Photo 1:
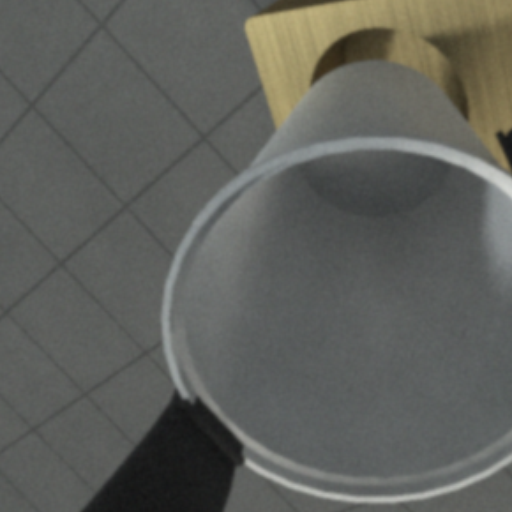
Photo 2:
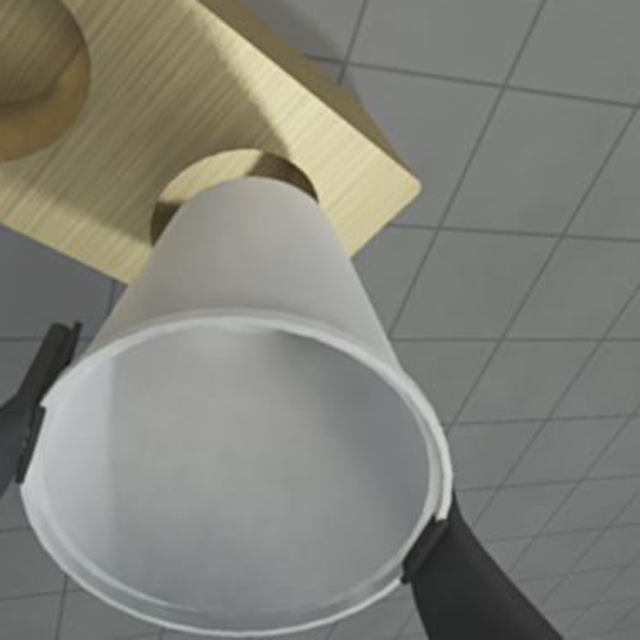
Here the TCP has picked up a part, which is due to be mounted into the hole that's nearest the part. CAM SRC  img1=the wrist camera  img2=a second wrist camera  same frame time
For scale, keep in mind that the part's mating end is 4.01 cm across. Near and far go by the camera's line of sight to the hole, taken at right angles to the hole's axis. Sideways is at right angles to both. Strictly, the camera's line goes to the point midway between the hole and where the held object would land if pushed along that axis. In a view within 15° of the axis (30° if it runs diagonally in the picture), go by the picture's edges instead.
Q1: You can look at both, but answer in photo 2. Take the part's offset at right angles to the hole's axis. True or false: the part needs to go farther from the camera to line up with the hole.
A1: True
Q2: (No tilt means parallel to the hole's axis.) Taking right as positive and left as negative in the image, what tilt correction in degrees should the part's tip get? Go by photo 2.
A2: -11°
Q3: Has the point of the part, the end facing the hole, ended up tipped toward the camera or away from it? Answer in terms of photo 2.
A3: Away from it
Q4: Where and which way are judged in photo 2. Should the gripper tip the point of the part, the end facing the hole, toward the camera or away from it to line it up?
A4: Toward the camera
